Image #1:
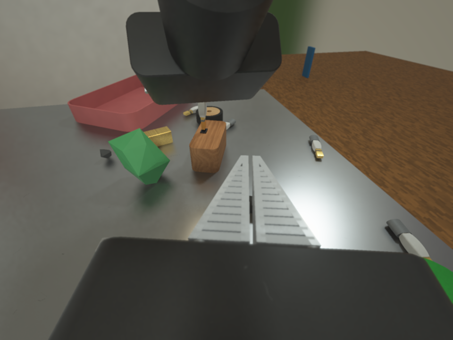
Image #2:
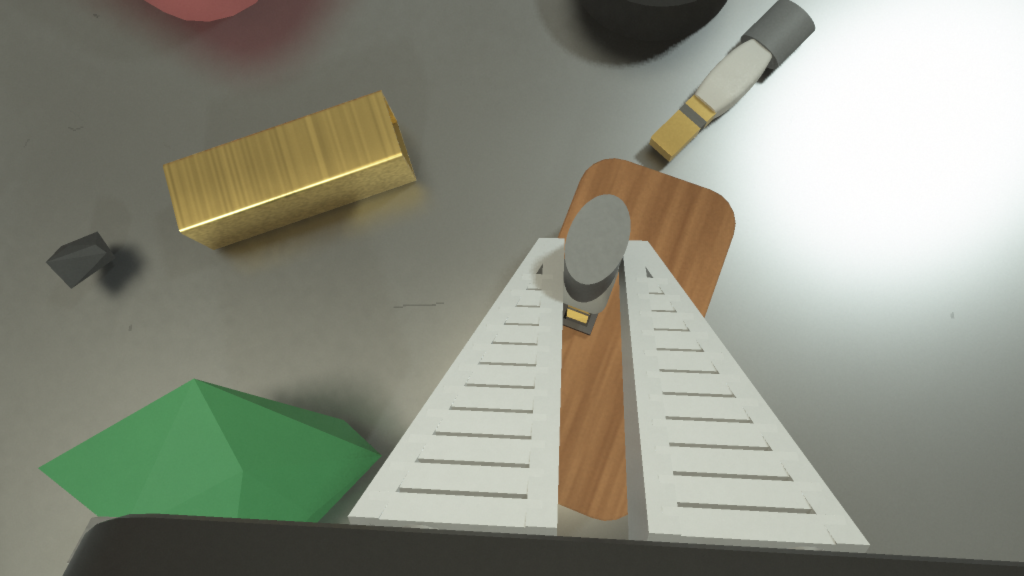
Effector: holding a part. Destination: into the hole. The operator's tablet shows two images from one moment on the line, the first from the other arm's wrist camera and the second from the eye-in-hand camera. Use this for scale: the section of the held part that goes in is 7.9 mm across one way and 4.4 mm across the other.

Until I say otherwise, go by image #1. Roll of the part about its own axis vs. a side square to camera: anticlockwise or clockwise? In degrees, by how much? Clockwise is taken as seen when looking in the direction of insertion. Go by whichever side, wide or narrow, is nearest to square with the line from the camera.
Can't tell exactly from this view: probably between 28° clockwise and 49° anticlockwise. I'd look again from closer, or from another side.
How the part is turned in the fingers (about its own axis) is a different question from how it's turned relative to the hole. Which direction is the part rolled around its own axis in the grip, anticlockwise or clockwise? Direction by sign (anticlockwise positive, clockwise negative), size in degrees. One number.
-19
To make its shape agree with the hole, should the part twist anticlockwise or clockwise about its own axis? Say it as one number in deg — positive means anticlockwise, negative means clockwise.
0
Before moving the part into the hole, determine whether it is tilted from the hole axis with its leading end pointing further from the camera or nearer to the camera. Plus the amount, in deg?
0°
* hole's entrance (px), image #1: (203, 130)
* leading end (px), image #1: (203, 128)
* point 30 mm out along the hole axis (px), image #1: (202, 108)
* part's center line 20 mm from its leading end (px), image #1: (202, 113)
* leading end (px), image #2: (582, 303)
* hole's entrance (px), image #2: (582, 303)
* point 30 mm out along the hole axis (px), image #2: (588, 275)
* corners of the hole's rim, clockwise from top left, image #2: (577, 280), (601, 288), (586, 326), (563, 318)
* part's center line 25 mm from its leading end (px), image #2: (588, 280)
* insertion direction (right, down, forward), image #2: [0.06, 0.18, 0.98]
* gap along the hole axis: 3 mm
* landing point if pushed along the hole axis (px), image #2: (582, 305)
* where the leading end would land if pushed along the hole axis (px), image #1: (204, 130)
